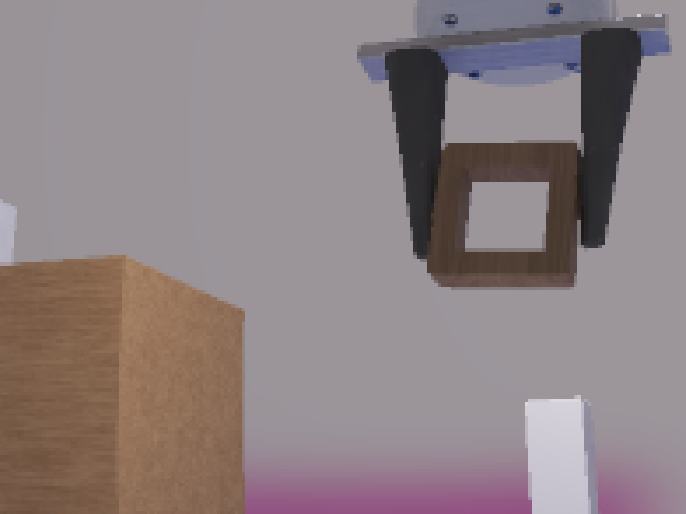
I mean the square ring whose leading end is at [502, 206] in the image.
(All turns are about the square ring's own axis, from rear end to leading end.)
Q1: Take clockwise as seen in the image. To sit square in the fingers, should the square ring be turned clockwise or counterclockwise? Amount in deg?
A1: Counterclockwise, 5 degrees
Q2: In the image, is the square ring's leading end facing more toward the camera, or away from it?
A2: Toward
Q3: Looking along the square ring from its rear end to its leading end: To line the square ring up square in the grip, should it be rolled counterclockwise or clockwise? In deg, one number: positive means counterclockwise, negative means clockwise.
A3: -5
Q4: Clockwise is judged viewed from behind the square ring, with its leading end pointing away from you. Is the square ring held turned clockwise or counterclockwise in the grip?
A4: Counterclockwise
